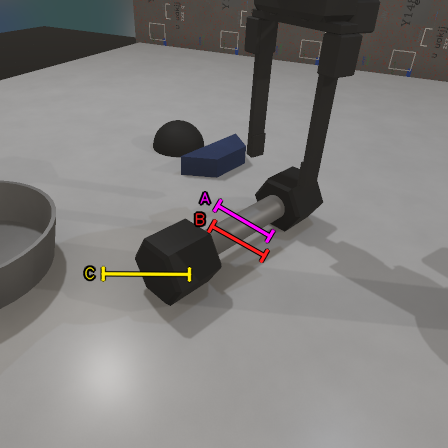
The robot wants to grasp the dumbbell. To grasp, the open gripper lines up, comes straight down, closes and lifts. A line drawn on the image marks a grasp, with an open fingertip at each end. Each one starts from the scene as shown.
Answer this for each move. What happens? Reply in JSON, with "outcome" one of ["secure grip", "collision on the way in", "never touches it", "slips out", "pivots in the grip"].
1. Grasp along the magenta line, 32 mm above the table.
{"outcome": "slips out"}
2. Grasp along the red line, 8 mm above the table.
{"outcome": "secure grip"}
